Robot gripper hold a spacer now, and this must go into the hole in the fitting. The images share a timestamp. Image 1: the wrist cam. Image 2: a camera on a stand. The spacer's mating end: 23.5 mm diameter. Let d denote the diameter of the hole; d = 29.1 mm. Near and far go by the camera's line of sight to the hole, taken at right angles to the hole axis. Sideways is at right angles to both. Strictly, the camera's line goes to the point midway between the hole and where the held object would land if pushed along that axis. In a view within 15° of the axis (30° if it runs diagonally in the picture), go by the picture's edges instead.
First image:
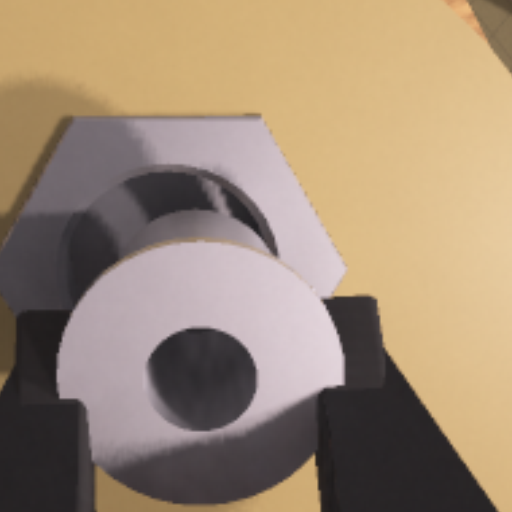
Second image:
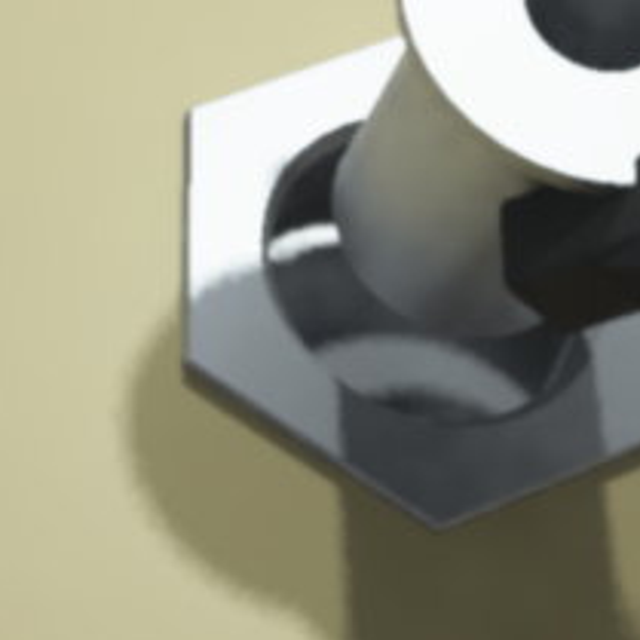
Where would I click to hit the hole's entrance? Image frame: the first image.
[167, 274]
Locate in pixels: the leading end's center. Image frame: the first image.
[196, 290]
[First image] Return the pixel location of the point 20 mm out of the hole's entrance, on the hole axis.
[171, 323]
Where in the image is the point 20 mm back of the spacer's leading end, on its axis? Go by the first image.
[198, 339]
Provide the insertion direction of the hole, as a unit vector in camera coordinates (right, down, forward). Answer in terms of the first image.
[-0.12, -0.15, 0.98]
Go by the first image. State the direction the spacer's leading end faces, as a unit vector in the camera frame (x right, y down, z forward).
[-0.09, -0.13, 0.99]
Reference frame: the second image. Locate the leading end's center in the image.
[461, 218]
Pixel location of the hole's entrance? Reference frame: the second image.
[433, 266]
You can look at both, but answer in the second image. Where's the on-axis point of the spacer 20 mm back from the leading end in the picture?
[539, 97]
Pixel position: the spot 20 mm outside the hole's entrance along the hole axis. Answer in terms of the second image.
[516, 142]
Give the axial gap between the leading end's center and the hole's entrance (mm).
2.2 mm
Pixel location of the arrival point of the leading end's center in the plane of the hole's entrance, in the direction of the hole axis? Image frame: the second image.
[452, 231]
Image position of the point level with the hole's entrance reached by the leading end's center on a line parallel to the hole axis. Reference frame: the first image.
[195, 285]
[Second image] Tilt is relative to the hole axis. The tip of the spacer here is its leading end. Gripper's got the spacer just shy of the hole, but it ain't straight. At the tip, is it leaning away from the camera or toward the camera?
Away
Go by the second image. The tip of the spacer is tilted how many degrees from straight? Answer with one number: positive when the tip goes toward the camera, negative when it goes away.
-2.4°
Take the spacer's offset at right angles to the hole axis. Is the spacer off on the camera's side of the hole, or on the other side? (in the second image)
the other side
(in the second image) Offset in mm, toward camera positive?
-4.3 mm
